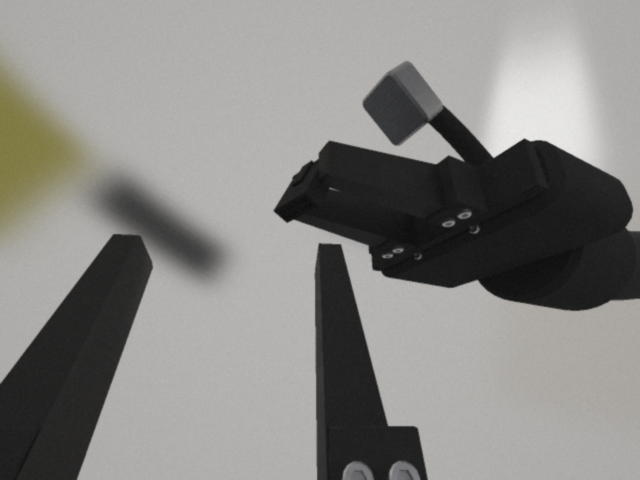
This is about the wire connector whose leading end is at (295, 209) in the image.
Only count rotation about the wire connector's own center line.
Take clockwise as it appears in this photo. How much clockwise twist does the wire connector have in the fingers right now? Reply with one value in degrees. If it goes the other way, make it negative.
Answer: 12
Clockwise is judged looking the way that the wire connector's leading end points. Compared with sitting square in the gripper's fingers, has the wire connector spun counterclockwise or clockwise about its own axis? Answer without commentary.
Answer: Counterclockwise
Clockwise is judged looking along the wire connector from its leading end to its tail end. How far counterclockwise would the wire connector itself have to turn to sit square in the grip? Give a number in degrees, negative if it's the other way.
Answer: 12
